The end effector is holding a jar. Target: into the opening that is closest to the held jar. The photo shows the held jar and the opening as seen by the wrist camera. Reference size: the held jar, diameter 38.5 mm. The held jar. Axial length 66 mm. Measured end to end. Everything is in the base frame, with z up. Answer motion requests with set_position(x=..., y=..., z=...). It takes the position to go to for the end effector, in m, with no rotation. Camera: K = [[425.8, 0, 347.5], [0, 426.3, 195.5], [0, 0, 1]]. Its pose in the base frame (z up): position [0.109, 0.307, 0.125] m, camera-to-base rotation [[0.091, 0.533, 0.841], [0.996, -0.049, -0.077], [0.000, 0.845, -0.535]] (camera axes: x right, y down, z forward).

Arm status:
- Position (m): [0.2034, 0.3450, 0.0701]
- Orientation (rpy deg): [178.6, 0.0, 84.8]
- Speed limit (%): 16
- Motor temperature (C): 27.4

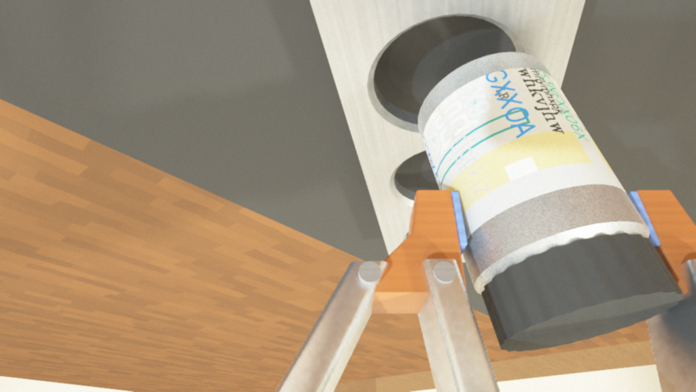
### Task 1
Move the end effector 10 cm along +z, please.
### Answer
set_position(x=0.2034, y=0.3450, z=0.1701)
